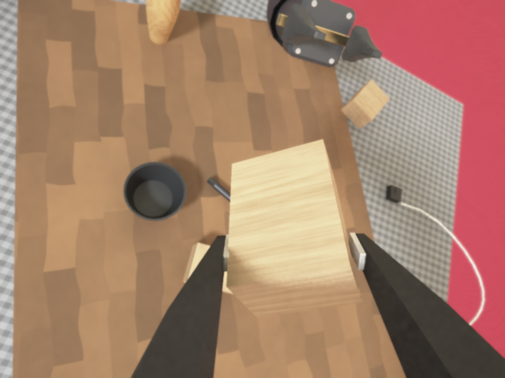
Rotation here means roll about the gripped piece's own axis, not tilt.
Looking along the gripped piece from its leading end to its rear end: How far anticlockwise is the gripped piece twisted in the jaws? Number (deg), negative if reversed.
-20
